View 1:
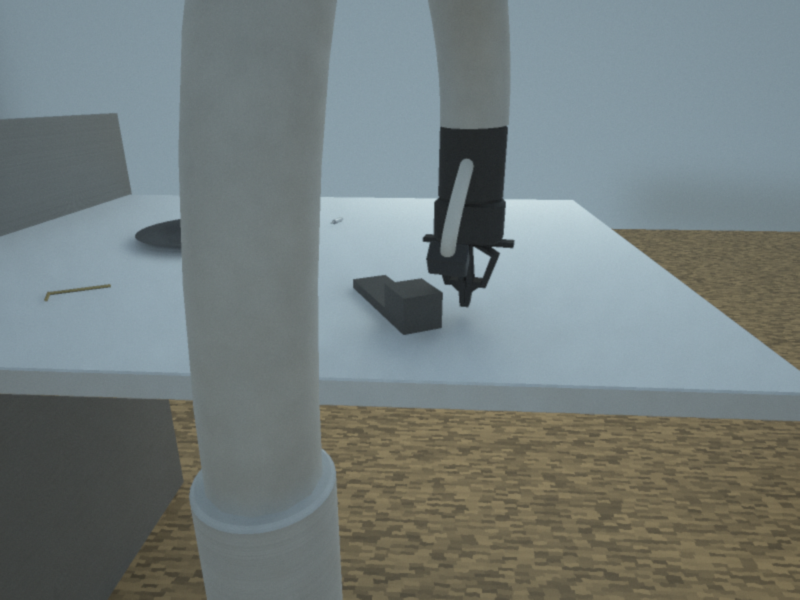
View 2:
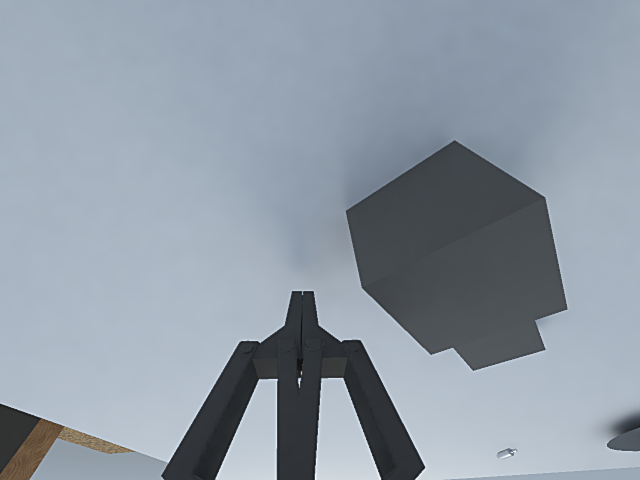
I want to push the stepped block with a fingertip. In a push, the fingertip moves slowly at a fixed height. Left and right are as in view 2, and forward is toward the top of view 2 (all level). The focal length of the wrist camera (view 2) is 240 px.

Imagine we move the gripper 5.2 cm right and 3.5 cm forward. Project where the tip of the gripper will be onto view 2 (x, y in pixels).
(424, 248)

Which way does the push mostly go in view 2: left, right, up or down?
right

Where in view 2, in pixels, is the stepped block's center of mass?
(461, 285)

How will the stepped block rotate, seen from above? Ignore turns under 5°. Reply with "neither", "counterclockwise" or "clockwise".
clockwise
